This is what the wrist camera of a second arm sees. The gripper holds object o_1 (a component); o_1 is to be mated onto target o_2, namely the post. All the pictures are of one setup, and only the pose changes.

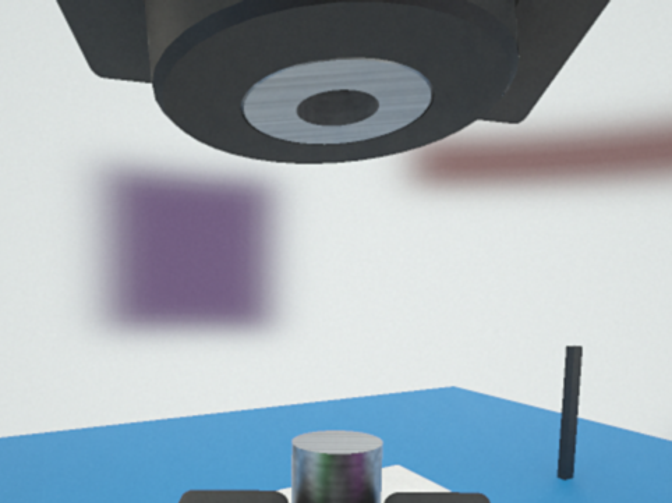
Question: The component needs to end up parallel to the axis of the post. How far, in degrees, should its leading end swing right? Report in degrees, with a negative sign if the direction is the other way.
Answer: -6
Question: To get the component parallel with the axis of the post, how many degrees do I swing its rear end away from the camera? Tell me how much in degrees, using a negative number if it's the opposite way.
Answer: -1
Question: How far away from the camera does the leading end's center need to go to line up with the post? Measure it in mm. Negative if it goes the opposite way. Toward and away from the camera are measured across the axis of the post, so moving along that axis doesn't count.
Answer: -6.7
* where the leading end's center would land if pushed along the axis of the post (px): [332, 424]
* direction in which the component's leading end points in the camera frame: [0.08, 1.00, 0.02]

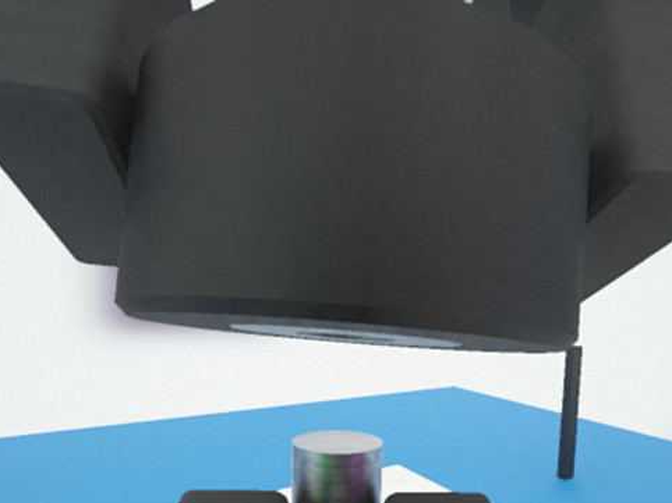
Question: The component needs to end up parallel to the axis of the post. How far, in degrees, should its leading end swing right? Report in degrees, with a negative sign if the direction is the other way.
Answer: 4
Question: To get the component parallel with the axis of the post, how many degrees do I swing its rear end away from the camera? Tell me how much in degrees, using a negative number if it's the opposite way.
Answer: -5
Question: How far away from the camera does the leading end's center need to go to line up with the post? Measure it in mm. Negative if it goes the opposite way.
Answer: 3.4
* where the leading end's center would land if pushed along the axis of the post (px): [344, 451]
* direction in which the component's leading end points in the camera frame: [-0.08, 1.00, -0.05]

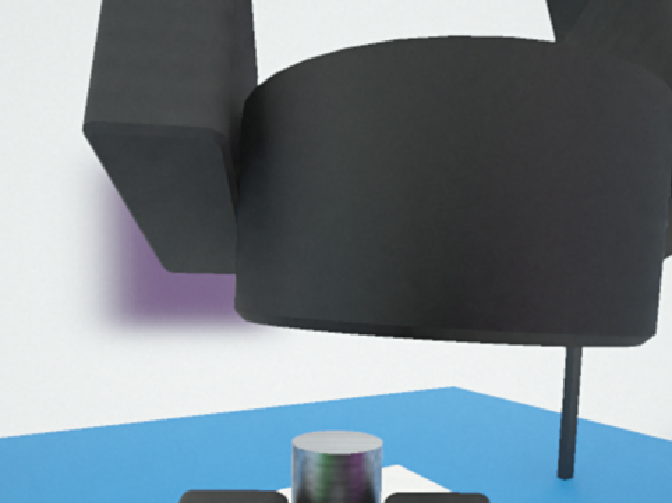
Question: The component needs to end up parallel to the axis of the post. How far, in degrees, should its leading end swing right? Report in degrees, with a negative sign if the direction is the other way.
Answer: 2
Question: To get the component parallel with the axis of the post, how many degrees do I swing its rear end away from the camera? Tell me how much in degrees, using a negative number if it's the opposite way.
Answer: 1
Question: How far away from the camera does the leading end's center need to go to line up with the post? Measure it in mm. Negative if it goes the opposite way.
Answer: -1.3
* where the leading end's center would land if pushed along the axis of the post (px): [428, 440]
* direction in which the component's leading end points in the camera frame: [-0.05, 1.00, 0.07]
